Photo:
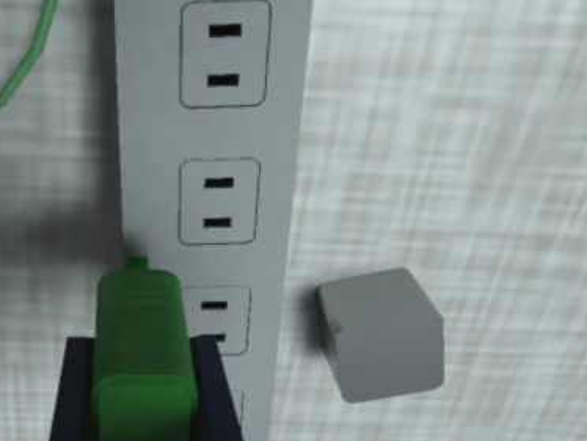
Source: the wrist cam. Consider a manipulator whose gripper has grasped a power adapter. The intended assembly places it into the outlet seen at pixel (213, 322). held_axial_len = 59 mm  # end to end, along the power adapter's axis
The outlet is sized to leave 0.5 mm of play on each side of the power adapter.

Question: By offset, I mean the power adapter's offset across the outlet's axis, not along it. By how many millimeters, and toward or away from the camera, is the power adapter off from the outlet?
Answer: 21.5 mm toward the camera.
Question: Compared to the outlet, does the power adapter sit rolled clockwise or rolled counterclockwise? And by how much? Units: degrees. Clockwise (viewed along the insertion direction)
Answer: clockwise, 2°
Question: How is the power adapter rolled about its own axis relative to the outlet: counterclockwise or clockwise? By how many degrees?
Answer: clockwise, 2°
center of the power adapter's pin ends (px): (136, 276)
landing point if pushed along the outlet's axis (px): (136, 273)
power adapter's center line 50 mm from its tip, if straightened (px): (142, 408)
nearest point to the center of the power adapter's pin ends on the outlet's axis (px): (214, 325)
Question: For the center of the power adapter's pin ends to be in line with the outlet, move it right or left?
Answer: right
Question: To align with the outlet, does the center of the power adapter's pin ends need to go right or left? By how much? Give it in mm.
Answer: right, 21.1 mm
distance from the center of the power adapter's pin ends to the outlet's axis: 30.1 mm
